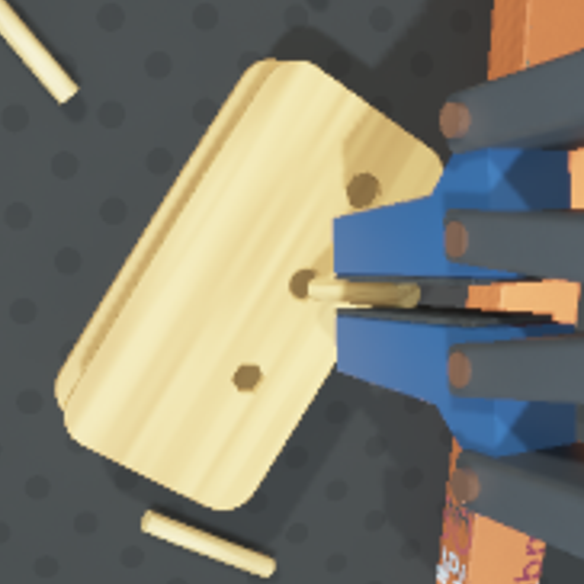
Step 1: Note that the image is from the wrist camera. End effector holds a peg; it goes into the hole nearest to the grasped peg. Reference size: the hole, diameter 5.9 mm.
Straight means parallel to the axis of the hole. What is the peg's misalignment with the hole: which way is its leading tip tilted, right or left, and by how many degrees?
Left, 8 degrees
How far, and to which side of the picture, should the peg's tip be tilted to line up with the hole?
8° to the right
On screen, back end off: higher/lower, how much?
Higher, 11°
